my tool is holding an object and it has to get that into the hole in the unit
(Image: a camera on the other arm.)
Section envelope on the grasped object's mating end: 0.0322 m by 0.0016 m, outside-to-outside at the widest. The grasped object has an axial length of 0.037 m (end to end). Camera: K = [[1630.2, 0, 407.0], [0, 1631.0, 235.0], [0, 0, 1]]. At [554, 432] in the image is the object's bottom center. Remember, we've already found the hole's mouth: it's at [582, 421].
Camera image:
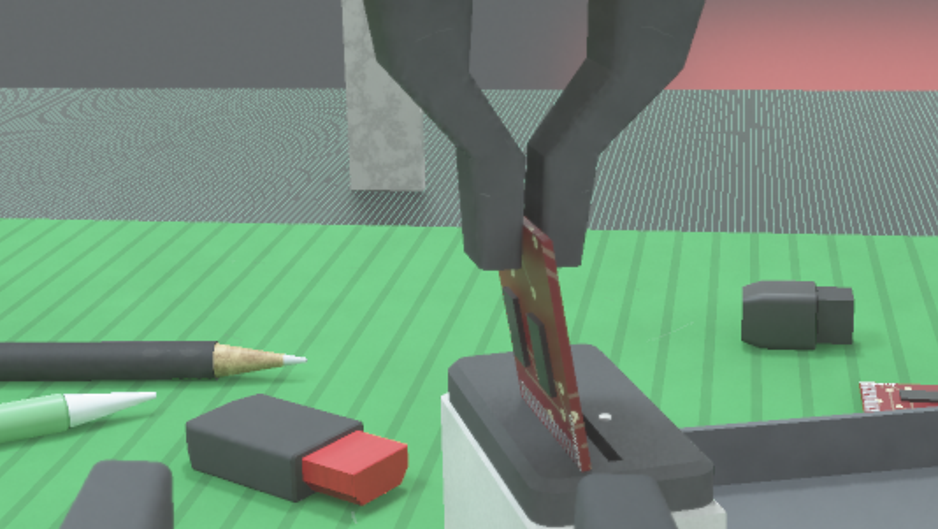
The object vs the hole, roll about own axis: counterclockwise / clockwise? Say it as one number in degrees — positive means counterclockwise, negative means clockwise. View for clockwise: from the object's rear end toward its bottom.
0
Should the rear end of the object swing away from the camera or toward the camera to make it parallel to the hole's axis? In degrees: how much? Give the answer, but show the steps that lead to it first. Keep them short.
If it were straight, the object would be seen about 67° from end-on
It's seen about 65° from end-on
Its rear end leans 67 - 65 = 2° toward the camera, so its bottom points away from the camera
Answer: 2 deg away
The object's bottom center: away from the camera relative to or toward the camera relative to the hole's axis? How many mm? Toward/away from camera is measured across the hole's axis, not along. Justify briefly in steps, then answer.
Bottom at [554, 432], hole at [582, 421]
Gap along the axis ≈ 0.3 mm
Pushed straight in, it lands at [554, 434]
Its miss has a component of 12.8 px toward the camera
Scale that way ≈ 2.42 px/mm
Offset = 12.8 / 2.42 = 5.3 mm
Answer: 5.3 mm toward
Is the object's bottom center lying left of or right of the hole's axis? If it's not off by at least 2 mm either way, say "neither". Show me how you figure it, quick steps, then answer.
Bottom at [554, 432], hole at [582, 421]
Gap along the axis ≈ 0.3 mm
Pushed straight in, it lands at [554, 434]
Its miss has a component of 27.2 px left
Scale that way ≈ 6.22 px/mm
Offset = 27.2 / 6.22 = 4.4 mm
Answer: Left
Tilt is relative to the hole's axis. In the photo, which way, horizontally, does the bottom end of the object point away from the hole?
Right
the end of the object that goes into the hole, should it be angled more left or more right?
left
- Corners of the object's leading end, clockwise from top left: [521, 398], [530, 395], [592, 470], [582, 473]
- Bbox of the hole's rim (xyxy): [545, 385, 623, 461]
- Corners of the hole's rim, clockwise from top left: [545, 386], [558, 385], [623, 460], [608, 461]
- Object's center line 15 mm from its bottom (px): [539, 346]
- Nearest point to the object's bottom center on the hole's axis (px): [582, 419]
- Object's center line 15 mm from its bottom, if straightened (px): [553, 343]
